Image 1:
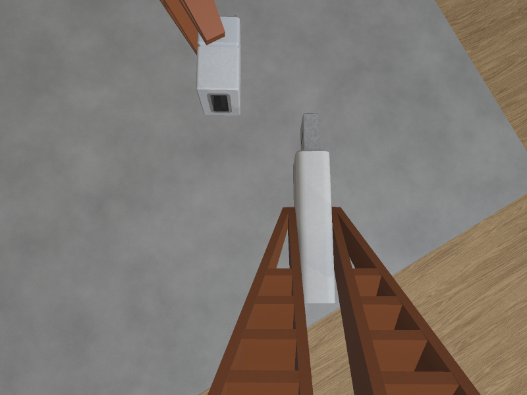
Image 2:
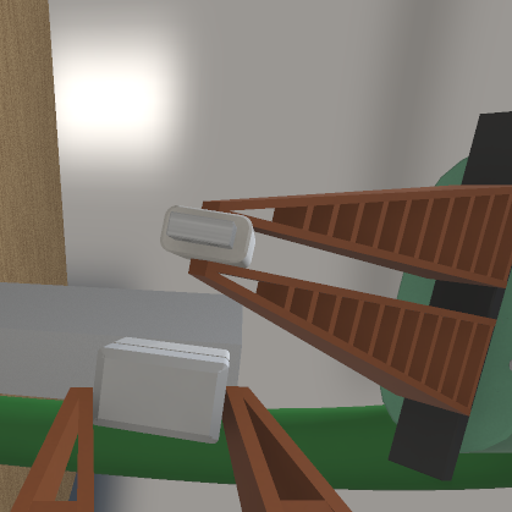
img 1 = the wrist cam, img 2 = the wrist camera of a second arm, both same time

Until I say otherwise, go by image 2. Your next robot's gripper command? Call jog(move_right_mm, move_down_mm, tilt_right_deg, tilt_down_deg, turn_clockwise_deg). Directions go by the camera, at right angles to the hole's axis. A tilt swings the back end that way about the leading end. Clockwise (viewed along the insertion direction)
jog(-4.2, 27.1, -2, 0, 4)
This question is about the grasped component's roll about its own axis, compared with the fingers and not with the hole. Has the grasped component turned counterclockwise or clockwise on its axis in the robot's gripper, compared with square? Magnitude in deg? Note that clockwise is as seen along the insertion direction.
0°
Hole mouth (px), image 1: (219, 103)
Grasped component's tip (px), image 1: (308, 121)
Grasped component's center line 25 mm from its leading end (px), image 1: (311, 201)
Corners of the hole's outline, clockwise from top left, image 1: (209, 94), (226, 95), (228, 111), (213, 111)
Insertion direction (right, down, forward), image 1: [0.00, -0.99, 0.16]
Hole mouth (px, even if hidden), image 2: (171, 375)
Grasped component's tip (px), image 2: (199, 228)
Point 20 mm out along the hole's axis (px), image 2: (179, 363)
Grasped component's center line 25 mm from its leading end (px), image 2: (210, 238)
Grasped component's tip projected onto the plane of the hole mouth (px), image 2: (197, 225)
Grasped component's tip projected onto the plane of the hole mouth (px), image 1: (308, 103)
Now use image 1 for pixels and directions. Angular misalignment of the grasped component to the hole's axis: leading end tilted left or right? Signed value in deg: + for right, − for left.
0
